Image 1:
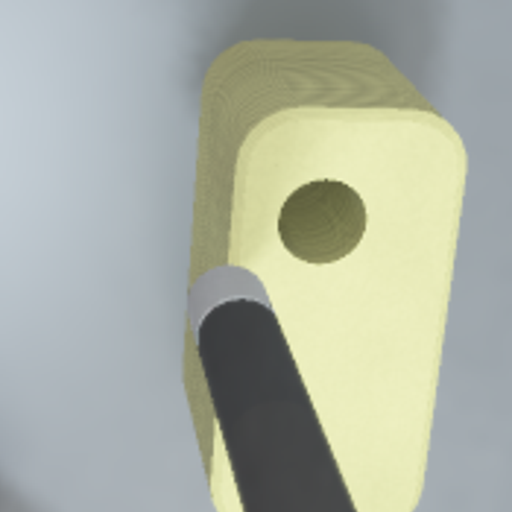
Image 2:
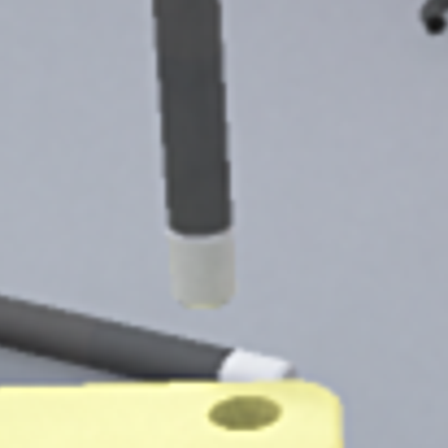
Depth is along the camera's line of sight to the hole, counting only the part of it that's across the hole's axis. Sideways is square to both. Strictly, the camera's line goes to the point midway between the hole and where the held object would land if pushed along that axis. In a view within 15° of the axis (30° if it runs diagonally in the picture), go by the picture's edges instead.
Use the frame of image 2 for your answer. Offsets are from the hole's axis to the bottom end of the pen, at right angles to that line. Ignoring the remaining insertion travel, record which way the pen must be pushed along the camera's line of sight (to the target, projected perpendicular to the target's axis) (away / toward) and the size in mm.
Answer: Toward, 13.6 mm

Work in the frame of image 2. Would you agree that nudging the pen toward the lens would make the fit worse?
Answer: No

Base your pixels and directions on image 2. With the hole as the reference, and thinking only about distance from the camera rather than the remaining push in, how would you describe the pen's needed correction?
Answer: Closer to the camera

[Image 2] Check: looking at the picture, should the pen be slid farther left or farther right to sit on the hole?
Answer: Farther right

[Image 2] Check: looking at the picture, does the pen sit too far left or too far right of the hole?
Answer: Too far left

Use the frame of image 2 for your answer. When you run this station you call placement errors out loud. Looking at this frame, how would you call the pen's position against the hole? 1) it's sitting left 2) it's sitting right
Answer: 1
